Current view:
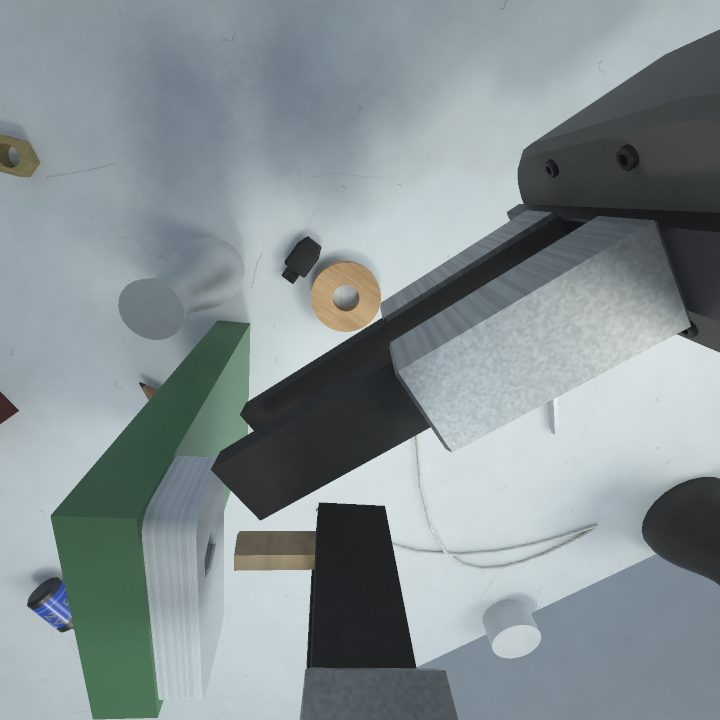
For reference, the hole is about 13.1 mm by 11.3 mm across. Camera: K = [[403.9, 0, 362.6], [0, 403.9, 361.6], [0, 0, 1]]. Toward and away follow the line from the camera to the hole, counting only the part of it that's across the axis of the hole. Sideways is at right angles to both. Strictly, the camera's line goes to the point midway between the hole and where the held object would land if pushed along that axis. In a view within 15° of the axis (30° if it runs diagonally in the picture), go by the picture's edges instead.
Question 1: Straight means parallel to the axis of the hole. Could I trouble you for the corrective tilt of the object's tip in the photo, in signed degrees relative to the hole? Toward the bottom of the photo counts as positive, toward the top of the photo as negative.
-2°
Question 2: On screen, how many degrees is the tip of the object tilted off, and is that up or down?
2°, down
